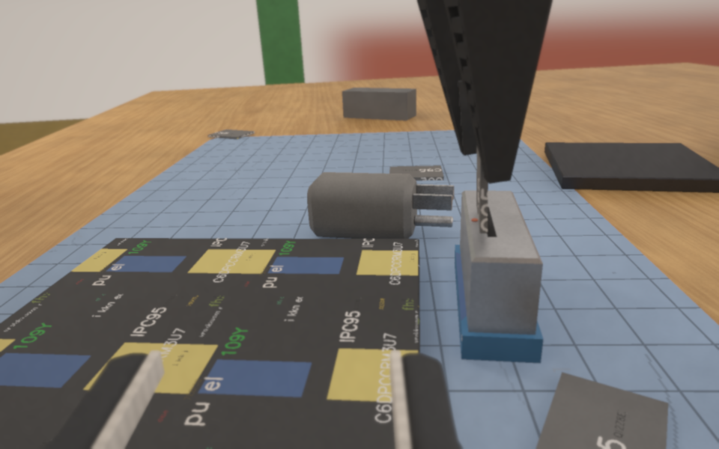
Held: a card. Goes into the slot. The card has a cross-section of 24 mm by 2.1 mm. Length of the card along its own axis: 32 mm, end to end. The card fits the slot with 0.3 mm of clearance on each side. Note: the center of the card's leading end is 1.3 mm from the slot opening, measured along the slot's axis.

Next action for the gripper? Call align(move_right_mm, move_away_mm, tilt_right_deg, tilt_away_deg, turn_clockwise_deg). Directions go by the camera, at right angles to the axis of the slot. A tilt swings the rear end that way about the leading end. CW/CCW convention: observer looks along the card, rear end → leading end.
align(2.1, 1.4, 2, 0, -2)
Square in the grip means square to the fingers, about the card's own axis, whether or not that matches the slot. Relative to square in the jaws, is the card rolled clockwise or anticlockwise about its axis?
clockwise
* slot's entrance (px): (488, 220)
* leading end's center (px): (481, 218)
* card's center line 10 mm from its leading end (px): (481, 186)
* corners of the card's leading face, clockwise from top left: (476, 204), (482, 204), (487, 233), (479, 233)
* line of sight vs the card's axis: 68°
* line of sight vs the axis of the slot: 68°
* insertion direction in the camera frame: [0.04, 0.92, 0.38]
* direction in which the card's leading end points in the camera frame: [0.08, 0.93, 0.37]
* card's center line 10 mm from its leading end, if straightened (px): (483, 186)
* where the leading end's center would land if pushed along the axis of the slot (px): (481, 222)
